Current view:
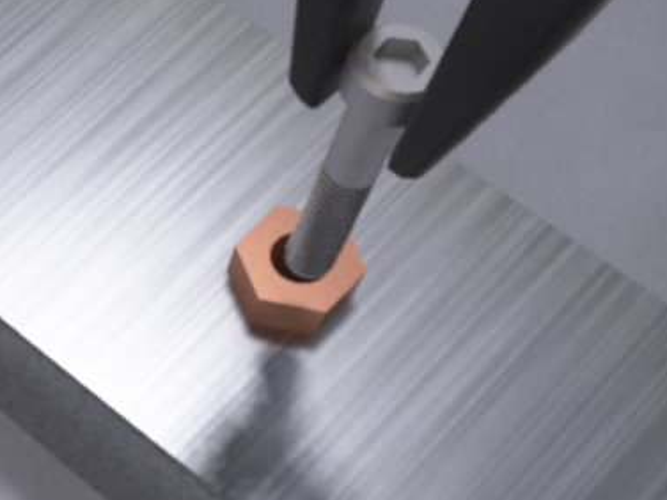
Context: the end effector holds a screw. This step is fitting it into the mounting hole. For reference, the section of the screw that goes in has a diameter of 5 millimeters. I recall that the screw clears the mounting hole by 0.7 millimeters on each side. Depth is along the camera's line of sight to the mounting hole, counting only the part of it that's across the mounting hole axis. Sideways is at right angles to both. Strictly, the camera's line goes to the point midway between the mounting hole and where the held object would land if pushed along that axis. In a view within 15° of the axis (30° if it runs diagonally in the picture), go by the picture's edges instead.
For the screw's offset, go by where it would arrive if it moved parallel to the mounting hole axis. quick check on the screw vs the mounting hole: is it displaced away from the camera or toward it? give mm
toward the camera, 4.7 mm
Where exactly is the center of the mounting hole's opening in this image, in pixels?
[300, 257]
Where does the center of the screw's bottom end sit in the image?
[309, 257]
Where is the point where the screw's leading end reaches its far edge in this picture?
[317, 238]
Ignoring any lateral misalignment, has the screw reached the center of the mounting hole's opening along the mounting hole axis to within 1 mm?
no
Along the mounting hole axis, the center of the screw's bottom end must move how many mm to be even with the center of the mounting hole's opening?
6.8 mm
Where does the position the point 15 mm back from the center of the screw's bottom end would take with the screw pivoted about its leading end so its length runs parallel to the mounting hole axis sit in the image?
[355, 158]
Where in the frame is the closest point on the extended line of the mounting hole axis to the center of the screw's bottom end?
[318, 218]
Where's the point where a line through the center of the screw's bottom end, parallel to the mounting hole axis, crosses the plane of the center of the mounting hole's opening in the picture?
[291, 296]
